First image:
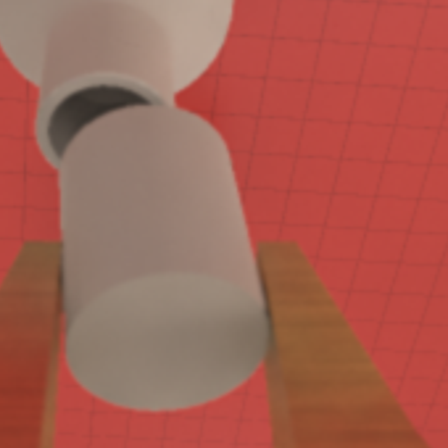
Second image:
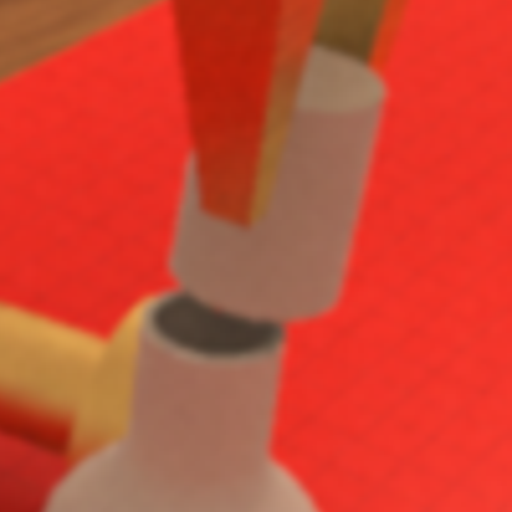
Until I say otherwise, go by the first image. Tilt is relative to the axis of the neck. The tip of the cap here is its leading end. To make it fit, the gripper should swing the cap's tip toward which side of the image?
Right
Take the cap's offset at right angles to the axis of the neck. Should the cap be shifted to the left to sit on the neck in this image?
Yes
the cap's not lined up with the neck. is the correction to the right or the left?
to the left
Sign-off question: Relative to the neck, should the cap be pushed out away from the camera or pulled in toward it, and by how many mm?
In toward the camera, 2.4 mm
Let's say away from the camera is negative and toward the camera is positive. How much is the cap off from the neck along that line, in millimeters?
-2.4 mm
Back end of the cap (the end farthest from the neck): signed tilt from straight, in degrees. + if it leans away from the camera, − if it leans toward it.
2°
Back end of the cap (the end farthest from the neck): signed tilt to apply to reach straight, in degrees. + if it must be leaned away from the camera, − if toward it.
-2°
